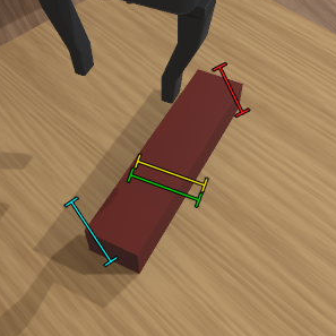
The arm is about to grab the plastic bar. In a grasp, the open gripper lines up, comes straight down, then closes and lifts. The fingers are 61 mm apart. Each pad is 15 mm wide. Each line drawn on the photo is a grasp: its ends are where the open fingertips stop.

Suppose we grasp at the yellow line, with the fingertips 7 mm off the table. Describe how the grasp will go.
It's held firmly, and lifts cleanly.
